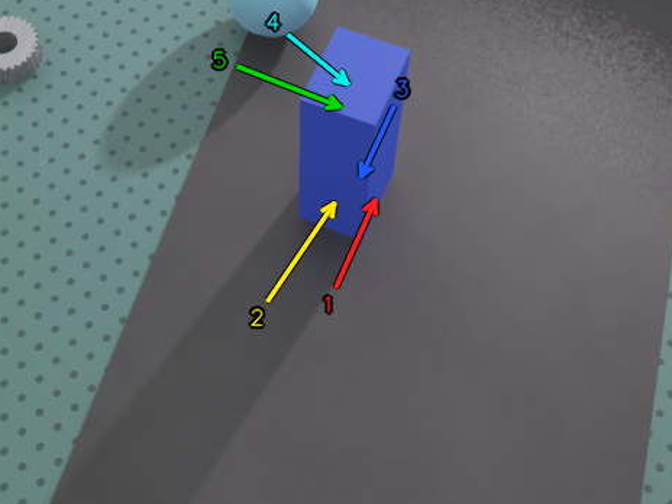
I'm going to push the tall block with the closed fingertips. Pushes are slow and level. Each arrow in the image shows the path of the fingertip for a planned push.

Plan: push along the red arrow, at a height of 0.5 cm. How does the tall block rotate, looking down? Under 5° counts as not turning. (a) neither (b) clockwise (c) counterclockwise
c
